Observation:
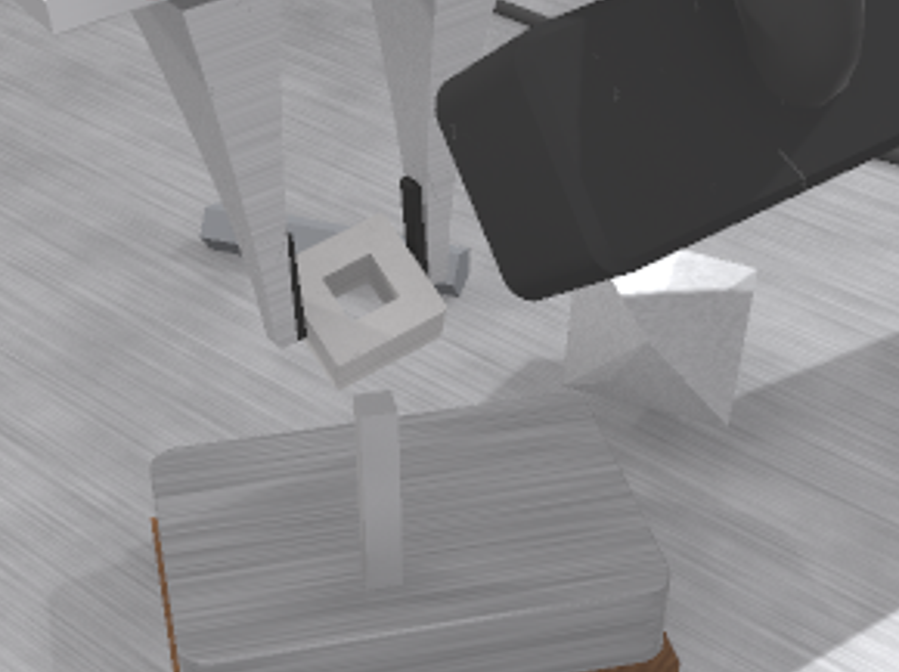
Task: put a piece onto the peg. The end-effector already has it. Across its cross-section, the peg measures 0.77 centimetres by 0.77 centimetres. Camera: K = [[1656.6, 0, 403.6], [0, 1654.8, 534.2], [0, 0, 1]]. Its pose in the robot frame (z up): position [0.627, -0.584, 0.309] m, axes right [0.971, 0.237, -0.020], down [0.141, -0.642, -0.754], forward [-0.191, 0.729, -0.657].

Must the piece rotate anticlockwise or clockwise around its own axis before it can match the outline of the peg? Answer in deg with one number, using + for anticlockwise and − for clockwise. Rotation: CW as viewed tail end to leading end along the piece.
-20

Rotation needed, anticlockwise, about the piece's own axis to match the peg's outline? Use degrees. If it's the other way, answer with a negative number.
-20

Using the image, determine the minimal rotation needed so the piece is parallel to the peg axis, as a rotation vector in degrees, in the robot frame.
[-27, -11, 0]

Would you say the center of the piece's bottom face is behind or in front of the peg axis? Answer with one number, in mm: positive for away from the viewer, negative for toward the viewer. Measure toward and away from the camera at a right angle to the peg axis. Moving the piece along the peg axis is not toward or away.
-1

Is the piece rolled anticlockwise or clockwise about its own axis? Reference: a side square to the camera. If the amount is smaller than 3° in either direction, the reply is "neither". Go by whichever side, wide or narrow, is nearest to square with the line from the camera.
anticlockwise

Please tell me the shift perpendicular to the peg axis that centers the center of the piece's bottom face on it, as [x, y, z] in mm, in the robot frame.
[2.2, 1.6, 0.0]

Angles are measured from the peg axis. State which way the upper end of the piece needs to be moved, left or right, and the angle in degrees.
Left, 3 degrees

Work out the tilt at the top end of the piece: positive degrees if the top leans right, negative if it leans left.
+3°

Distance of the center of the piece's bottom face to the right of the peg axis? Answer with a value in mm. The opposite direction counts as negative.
-3

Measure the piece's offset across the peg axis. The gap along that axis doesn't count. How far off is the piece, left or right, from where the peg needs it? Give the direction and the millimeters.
3 mm left

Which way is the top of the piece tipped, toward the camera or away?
toward

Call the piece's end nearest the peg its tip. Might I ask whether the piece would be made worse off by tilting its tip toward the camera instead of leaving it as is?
No

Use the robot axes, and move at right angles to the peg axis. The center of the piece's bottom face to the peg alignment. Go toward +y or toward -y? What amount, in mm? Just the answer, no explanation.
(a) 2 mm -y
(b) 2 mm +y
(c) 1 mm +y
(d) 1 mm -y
b

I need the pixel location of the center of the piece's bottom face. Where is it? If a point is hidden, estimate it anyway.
(359,315)

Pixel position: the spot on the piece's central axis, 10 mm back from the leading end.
(360,290)

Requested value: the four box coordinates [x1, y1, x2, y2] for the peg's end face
[353, 389, 398, 417]

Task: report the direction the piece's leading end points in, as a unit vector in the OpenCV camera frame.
[-0.06, 0.34, 0.94]

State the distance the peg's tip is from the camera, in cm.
33.1 cm

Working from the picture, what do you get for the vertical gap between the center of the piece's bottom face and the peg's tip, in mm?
22 mm

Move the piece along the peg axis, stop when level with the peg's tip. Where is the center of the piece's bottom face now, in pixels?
(363,406)
